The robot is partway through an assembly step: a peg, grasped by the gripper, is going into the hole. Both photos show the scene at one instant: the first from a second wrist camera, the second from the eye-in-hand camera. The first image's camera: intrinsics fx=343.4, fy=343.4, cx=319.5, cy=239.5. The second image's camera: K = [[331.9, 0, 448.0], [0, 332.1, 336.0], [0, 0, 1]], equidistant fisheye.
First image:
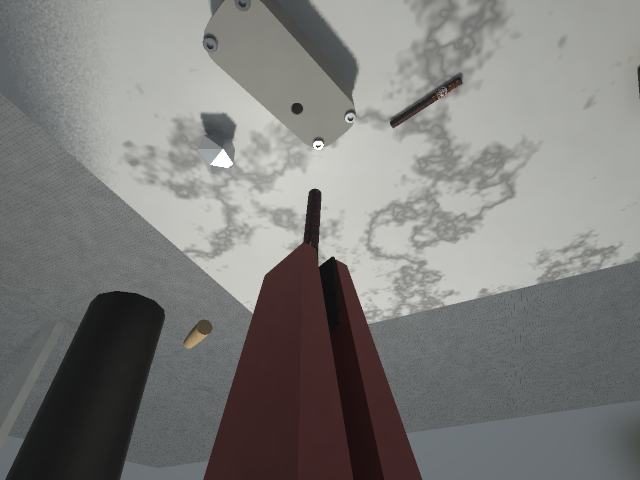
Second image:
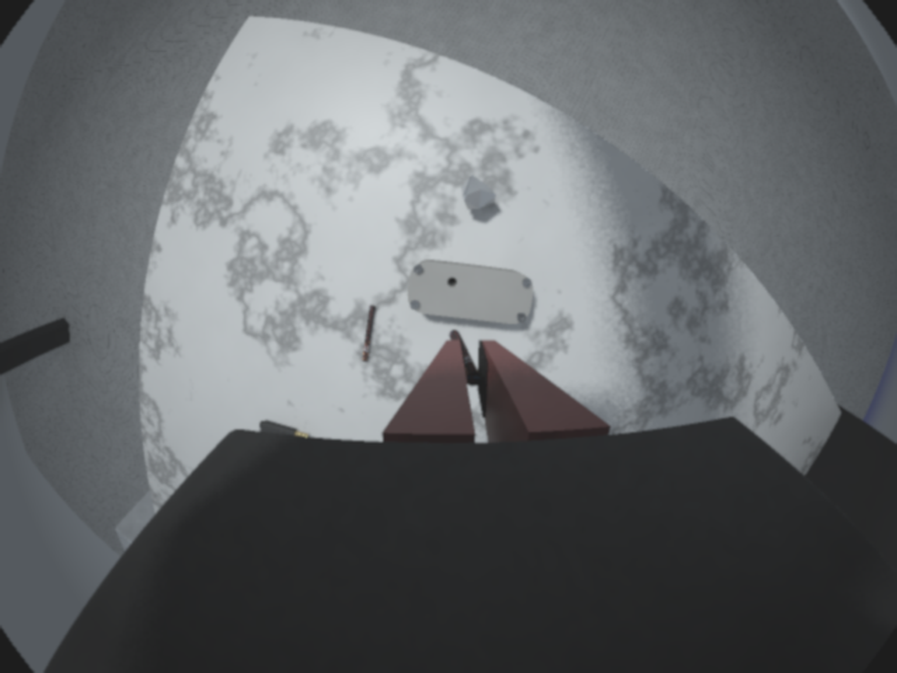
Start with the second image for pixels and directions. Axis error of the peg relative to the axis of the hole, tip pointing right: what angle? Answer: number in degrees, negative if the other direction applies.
-7
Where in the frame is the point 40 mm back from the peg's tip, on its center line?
(471, 374)
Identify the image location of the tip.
(454, 334)
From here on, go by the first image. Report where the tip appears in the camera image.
(315, 193)
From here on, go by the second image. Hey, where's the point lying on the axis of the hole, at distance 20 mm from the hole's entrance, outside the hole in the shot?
(452, 286)
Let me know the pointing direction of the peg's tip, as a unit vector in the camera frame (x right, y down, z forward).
[-0.11, -0.31, 0.94]
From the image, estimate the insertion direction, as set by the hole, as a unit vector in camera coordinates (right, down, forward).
[0.00, -0.29, 0.96]
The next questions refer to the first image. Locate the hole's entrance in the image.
(297, 108)
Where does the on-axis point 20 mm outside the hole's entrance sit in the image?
(296, 128)
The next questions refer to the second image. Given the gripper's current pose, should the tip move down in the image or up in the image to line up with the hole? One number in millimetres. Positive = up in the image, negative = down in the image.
11.5
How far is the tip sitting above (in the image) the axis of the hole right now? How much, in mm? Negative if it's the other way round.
-11.5
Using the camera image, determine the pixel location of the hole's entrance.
(452, 282)
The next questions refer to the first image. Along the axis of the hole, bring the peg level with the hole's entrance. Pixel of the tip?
(311, 91)
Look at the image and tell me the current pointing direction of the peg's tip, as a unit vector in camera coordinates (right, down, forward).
[0.04, -0.67, 0.74]
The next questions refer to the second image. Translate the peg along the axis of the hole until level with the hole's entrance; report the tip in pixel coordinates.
(452, 299)
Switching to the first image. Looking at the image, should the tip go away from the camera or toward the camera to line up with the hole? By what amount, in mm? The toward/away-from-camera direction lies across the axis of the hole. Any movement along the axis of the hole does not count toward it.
Away, 8.9 mm
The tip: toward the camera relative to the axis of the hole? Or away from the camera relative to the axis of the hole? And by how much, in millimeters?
Toward, 8.9 mm
